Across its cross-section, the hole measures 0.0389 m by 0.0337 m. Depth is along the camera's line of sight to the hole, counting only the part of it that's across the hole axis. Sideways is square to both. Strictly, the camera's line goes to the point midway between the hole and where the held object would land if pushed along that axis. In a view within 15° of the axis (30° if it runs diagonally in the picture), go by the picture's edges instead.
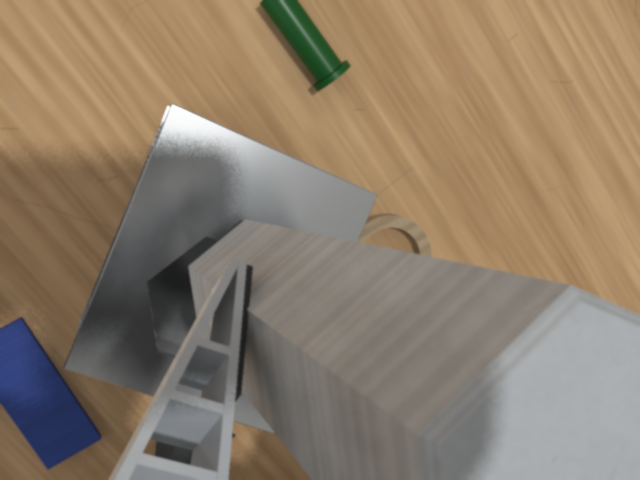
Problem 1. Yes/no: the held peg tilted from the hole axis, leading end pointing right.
no

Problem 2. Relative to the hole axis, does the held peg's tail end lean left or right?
right

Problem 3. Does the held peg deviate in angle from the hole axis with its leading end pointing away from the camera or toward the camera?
away

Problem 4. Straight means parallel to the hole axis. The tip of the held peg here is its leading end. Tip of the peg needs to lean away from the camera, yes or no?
No

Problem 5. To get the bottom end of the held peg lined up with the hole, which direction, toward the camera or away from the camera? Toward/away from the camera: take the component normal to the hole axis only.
away

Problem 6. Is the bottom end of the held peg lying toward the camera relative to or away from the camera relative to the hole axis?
toward

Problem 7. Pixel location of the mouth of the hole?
(216, 306)

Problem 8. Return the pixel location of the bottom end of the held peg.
(254, 289)

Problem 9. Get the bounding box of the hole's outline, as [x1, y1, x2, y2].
[148, 239, 280, 371]

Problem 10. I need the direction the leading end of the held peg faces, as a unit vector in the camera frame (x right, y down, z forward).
[-0.34, -0.08, 0.94]

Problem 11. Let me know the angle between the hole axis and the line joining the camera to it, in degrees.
16°

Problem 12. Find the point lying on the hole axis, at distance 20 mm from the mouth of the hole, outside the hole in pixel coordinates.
(223, 328)

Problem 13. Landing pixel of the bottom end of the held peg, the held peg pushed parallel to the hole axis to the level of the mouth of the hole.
(250, 283)

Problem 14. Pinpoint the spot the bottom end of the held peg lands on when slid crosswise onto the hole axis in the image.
(218, 313)
